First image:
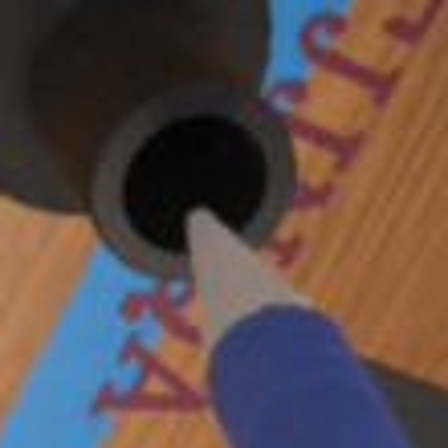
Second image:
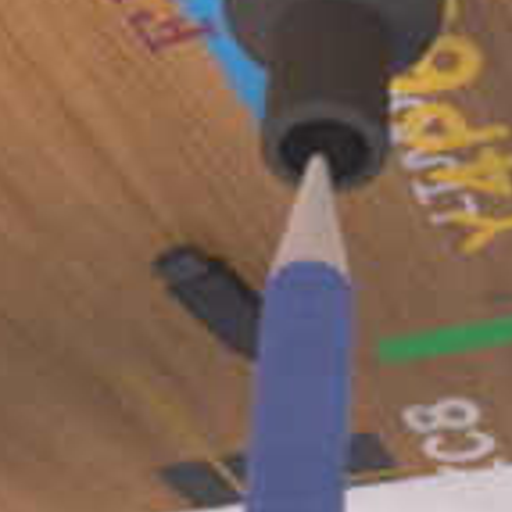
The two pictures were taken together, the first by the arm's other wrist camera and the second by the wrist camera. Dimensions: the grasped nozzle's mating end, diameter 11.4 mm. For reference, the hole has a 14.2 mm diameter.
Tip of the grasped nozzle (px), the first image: (199, 220)
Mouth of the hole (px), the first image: (195, 185)
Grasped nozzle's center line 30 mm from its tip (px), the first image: (288, 390)
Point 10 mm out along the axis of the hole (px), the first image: (227, 230)
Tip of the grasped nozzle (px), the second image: (317, 161)
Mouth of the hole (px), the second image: (324, 151)
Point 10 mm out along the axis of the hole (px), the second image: (321, 198)
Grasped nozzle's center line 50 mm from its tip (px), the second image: (299, 431)
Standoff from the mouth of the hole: 3.9 mm
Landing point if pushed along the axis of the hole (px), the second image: (318, 143)
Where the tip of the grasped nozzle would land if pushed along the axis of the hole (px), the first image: (187, 203)
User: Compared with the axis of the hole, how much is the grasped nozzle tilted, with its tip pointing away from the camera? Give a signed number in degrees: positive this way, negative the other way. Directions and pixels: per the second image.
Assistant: 3
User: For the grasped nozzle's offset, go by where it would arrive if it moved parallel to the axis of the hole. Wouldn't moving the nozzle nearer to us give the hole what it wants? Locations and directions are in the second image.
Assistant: No
